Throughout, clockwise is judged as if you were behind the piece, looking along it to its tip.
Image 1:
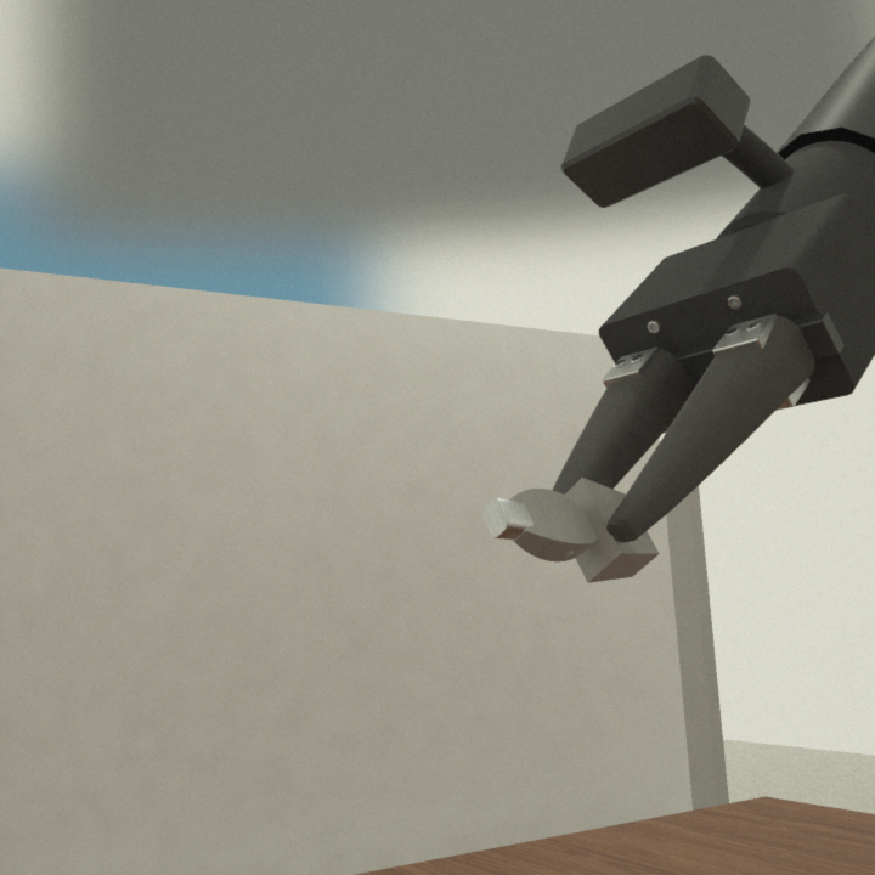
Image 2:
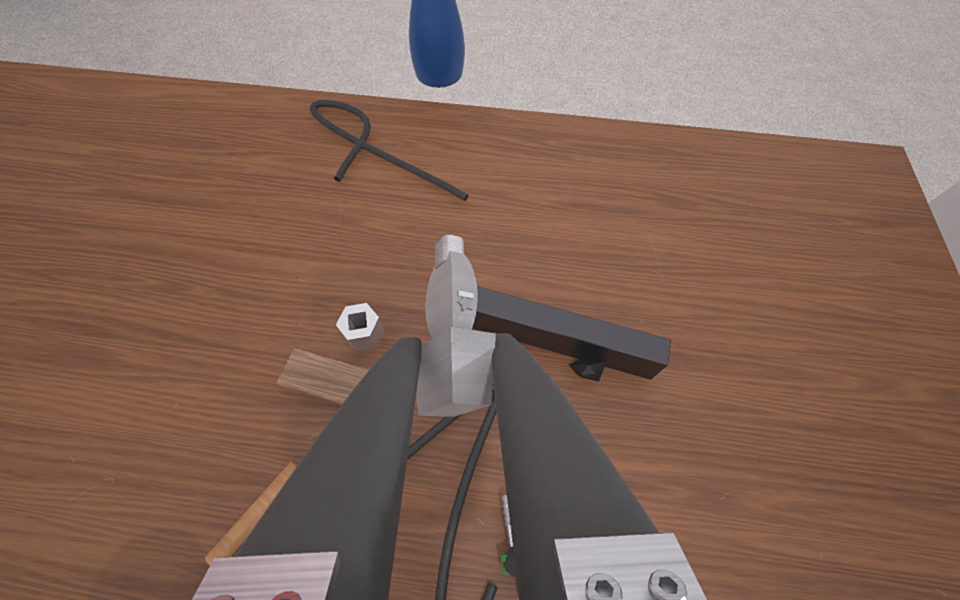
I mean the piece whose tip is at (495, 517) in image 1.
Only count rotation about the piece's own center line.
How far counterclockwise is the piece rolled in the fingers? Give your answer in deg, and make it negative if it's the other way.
-31
